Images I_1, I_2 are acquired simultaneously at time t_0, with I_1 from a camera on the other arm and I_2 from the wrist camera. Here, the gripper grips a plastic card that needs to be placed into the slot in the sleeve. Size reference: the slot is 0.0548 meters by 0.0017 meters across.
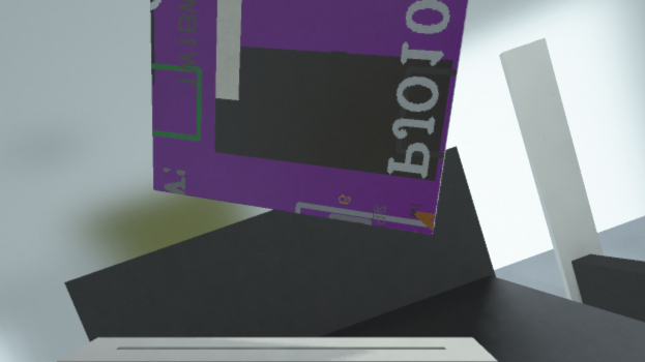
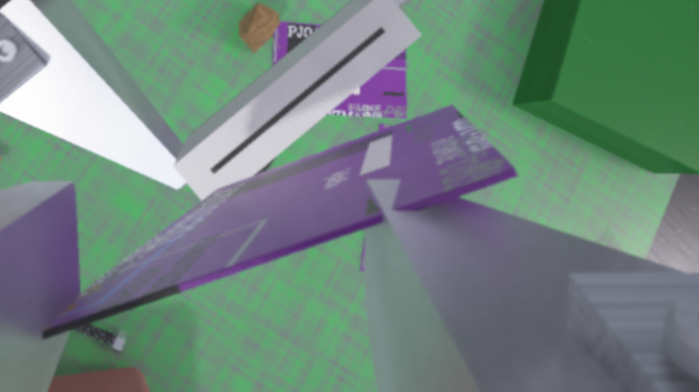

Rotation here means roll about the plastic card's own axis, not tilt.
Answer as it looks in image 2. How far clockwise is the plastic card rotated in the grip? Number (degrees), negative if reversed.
-20
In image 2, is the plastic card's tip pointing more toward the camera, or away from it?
away
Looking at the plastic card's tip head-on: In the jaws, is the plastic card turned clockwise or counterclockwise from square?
clockwise
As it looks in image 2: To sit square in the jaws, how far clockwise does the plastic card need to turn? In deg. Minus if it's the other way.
20
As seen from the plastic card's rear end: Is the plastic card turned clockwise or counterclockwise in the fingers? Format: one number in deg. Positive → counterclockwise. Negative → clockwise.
20
